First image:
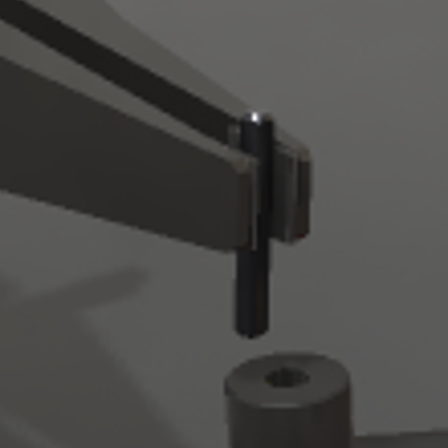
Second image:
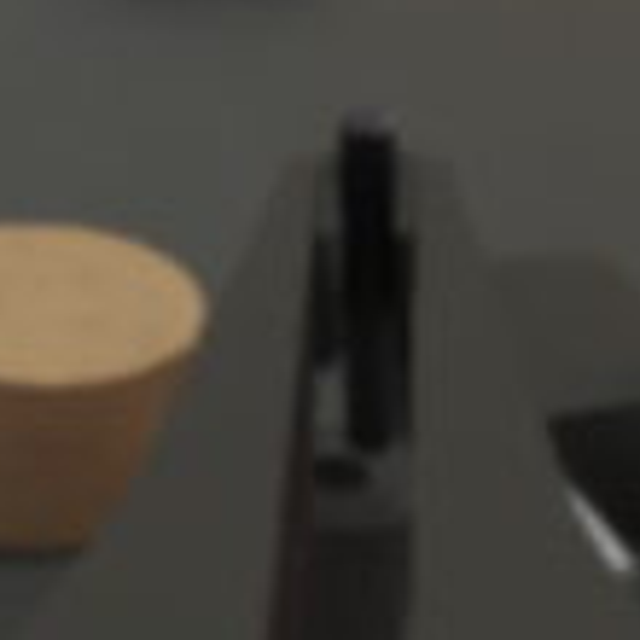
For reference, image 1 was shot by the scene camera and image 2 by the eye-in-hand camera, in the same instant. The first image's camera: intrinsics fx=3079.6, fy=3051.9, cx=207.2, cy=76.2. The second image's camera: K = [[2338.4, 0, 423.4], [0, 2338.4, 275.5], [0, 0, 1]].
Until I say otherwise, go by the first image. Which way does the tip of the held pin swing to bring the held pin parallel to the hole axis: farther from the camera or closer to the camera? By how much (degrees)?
Farther, 4 degrees
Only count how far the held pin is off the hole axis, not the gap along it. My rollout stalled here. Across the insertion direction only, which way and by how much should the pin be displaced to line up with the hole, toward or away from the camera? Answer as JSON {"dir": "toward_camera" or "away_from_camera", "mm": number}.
{"dir": "toward_camera", "mm": 2.2}
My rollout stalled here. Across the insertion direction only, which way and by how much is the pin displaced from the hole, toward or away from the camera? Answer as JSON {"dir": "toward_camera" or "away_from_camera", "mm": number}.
{"dir": "away_from_camera", "mm": 2.2}
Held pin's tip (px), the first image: [250, 334]
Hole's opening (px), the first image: [287, 377]
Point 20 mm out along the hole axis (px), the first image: [277, 233]
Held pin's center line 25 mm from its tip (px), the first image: [256, 147]
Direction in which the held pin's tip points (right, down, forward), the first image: [-0.03, 0.96, 0.26]
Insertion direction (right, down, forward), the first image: [0.07, 0.94, 0.33]
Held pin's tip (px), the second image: [370, 446]
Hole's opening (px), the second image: [337, 471]
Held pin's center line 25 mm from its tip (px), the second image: [367, 169]
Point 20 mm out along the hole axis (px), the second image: [362, 261]
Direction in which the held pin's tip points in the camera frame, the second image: [0.00, 0.88, 0.47]
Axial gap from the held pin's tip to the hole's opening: 5.4 mm
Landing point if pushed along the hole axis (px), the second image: [363, 501]
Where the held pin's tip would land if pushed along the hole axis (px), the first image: [253, 372]
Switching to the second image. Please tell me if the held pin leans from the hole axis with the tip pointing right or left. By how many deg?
Right, 7 degrees
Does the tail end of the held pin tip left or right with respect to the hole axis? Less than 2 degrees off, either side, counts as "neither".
Left
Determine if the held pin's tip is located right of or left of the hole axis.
Right
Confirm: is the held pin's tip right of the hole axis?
Yes
